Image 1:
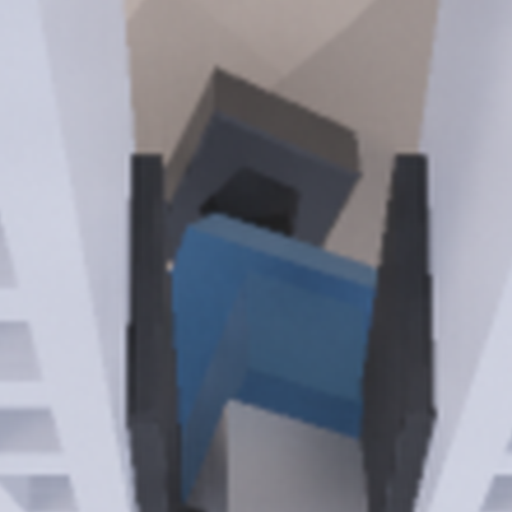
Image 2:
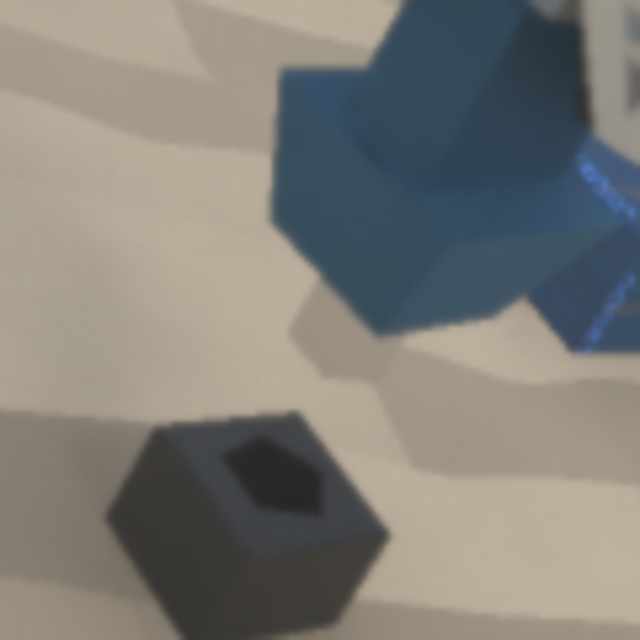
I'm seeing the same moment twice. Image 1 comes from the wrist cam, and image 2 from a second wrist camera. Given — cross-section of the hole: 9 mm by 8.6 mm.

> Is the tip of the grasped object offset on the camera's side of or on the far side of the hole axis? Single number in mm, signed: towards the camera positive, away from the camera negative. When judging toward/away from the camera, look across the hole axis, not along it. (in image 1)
1
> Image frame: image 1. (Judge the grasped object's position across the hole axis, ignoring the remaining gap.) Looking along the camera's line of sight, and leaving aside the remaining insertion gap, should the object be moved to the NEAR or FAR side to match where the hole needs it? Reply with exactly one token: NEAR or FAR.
FAR
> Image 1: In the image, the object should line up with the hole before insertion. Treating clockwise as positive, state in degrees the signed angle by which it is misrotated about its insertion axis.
-6°
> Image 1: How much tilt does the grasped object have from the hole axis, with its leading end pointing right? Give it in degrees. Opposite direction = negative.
0
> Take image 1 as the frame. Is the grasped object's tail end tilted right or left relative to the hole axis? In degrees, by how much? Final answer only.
0°
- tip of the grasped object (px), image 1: (262, 266)
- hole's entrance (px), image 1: (252, 215)
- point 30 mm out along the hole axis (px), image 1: (256, 388)
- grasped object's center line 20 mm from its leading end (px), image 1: (266, 388)
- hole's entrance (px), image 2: (277, 476)
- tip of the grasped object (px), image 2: (335, 352)
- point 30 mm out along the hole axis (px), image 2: (460, 164)
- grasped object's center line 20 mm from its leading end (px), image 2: (461, 135)
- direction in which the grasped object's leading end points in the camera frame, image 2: [-0.48, 0.80, 0.36]
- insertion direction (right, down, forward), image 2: [-0.47, 0.81, 0.35]
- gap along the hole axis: 12 mm
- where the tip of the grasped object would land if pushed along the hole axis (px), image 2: (261, 477)
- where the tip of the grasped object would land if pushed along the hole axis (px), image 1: (260, 201)
